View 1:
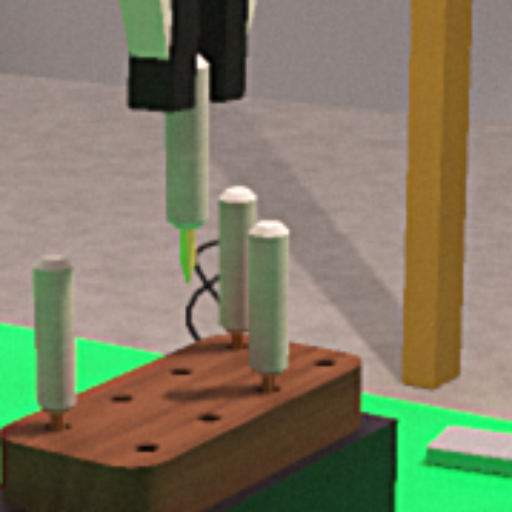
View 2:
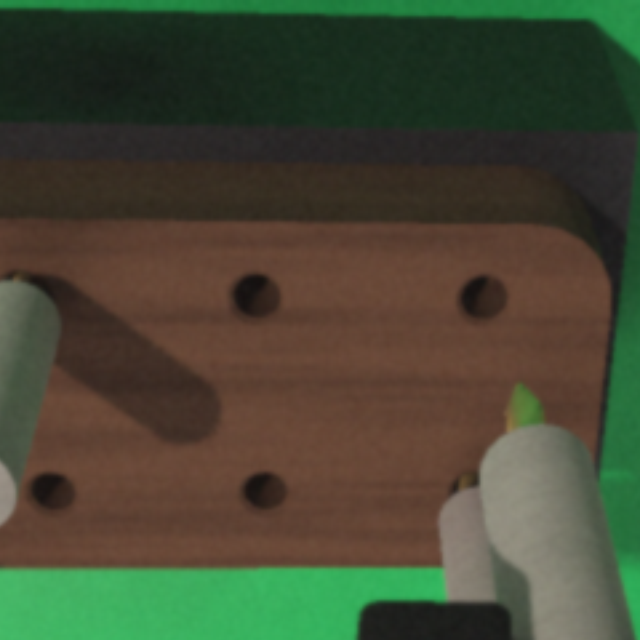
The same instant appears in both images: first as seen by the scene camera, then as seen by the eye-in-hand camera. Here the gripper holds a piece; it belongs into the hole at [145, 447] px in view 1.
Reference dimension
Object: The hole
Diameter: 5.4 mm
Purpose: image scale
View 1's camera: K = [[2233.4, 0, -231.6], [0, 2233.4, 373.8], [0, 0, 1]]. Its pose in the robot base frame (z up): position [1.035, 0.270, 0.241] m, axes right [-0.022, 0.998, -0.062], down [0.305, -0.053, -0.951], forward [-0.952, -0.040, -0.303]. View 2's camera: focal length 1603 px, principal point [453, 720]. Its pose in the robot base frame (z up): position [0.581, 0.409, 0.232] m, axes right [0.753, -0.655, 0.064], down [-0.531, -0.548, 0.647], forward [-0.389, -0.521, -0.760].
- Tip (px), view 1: [188, 284]
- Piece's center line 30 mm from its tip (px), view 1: [187, 154]
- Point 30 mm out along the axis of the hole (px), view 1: [144, 325]
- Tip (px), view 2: [519, 384]
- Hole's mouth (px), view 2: [484, 300]
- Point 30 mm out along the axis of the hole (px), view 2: [508, 432]
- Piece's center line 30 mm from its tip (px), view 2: [555, 574]
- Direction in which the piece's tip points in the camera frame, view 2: [-0.06, -0.65, 0.76]
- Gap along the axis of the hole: 41.3 mm
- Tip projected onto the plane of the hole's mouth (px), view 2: [483, 202]
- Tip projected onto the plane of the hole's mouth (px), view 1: [189, 455]
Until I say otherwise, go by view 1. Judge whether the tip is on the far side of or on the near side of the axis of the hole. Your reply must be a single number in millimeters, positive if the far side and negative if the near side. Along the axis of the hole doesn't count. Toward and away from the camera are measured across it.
-6.0
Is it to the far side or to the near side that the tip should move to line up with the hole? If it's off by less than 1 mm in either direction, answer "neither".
Far side
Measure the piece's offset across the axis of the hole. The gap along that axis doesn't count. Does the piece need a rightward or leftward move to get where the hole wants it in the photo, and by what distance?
Leftward, 9.9 mm
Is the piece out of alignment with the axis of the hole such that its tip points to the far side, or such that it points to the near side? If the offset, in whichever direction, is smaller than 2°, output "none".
none
